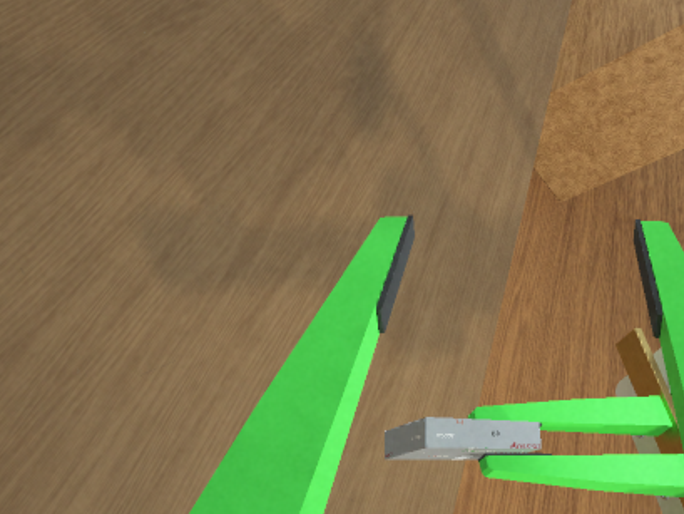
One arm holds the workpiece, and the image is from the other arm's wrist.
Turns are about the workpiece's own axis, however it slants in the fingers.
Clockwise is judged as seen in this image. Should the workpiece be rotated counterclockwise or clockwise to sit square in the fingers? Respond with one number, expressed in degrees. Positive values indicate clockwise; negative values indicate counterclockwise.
-18.3

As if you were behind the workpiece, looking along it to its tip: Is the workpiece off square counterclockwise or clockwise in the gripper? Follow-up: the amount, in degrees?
18.3 degrees counterclockwise

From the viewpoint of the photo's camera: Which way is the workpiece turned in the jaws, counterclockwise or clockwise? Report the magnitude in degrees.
18.3 degrees clockwise

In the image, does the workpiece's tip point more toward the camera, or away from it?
toward
